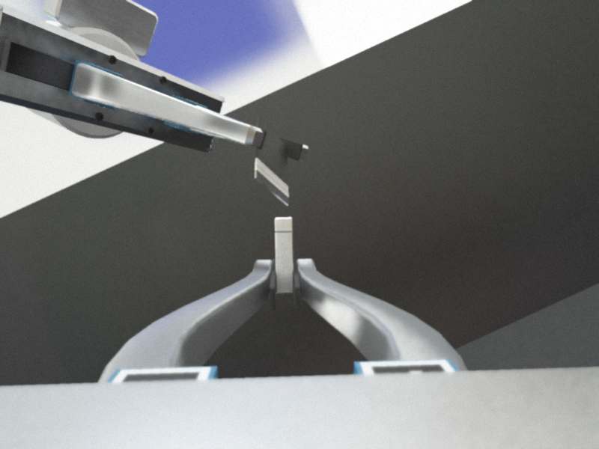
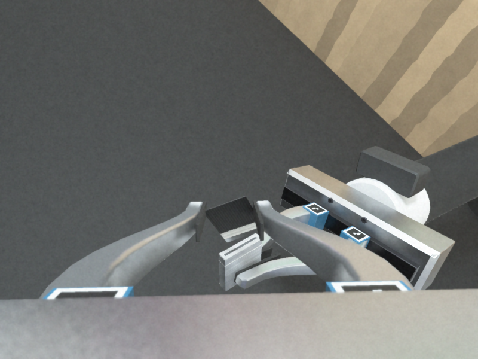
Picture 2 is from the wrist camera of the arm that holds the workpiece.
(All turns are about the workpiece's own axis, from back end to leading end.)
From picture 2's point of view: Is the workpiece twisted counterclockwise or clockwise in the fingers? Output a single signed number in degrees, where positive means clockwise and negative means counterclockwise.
-7.1
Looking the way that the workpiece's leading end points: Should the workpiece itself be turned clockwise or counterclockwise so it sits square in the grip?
clockwise
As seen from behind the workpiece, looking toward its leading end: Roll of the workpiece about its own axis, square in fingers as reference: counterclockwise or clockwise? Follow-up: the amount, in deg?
7.1° counterclockwise
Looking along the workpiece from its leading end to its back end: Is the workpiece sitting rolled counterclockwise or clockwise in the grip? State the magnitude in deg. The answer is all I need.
7.1° clockwise
